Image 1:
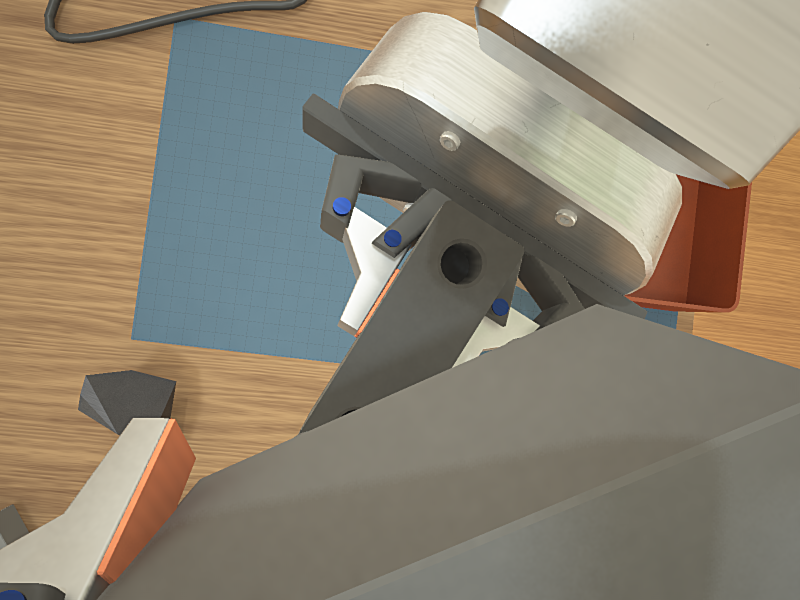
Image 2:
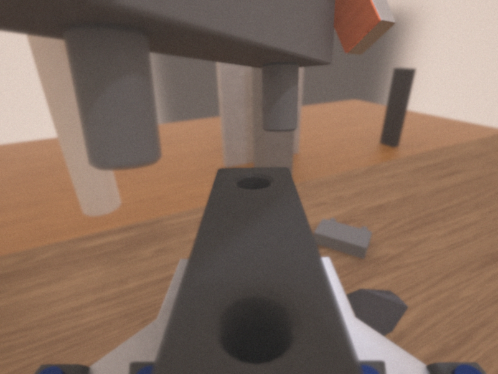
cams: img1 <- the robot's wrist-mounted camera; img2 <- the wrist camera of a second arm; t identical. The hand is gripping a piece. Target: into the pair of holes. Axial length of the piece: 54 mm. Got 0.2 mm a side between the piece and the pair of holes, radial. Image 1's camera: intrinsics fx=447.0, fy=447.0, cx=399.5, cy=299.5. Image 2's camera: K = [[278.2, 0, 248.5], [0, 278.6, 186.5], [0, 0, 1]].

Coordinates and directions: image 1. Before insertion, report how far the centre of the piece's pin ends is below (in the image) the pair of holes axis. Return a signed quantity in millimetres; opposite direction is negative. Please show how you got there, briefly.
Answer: Leading end at (414, 406), pair of holes at (409, 347)
Gap along the axis ≈ 14.2 mm
Pushed straight in, it lands at (409, 389)
Its miss has a component of 41.5 px down in the image
Scale that way ≈ 4.49 px/mm
Offset = 41.5 / 4.49 = 9.2 mm
So: 9.2
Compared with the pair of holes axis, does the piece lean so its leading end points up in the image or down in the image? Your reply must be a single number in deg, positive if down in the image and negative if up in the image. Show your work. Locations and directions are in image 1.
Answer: Leading end at (414, 406)
30 mm back along its center line: (420, 495)
If it were straight, that would be at (433, 474)
The difference has a component of 21.8 px down in the image
At about 7.98 px/mm, that's 21.8 / 7.98 = 2.7 mm
Its rear end leans asin(2.7 / 30) = 5° that way, so its leading end points up in the image
So: -5
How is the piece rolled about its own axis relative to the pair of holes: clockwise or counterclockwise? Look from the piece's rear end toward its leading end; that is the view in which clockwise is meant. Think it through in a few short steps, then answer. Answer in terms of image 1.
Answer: Across its leading end, its midline runs from (290, 460) to (542, 350)
Matched to the pair of holes, that would run from (342, 515) to (491, 290)
So it's rolled about 33° clockwise
So: Clockwise
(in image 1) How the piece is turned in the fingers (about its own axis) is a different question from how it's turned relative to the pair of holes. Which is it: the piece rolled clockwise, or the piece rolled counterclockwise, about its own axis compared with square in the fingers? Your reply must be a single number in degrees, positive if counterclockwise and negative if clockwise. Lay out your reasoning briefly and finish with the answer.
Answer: Across its leading end, its midline runs from (290, 460) to (542, 350)
Square in the fingers, that would run from (276, 405) to (552, 408)
So it's rolled about 25° counterclockwise
So: 25
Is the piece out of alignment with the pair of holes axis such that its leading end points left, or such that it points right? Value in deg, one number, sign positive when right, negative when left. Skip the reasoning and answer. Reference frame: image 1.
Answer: 3
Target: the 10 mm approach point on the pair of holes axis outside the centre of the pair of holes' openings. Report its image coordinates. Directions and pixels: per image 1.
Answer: (412, 354)
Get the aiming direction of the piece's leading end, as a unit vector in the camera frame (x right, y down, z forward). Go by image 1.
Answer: [0.01, -0.13, 0.99]
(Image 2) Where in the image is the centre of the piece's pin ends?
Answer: (227, 141)
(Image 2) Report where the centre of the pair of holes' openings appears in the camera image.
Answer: (254, 224)
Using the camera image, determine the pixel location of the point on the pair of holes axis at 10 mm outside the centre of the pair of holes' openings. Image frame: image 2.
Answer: (253, 175)
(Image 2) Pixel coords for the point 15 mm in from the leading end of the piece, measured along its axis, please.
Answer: (223, 58)
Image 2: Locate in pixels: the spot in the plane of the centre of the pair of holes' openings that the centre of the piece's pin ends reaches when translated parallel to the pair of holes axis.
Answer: (231, 205)
